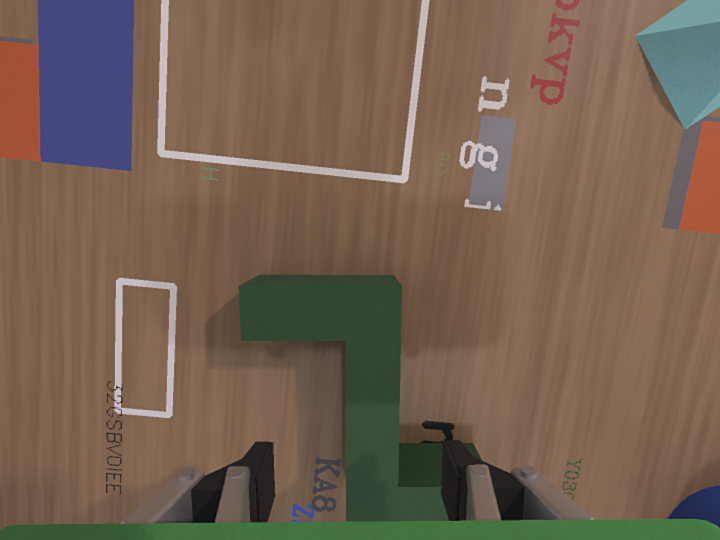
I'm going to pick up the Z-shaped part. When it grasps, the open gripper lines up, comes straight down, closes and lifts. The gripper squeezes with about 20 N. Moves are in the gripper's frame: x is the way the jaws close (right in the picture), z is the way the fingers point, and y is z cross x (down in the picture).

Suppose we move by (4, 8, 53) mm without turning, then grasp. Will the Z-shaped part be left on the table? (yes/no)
no

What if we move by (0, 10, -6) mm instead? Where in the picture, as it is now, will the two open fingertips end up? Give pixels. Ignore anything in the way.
(271, 507) and (444, 506)

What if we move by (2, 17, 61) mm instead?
(304, 420) and (417, 419)

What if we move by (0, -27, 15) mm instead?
(281, 379) and (434, 378)

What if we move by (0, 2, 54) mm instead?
(298, 399) and (416, 398)

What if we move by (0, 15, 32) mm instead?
(291, 450) and (424, 449)

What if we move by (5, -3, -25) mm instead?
(272, 516) and (480, 515)
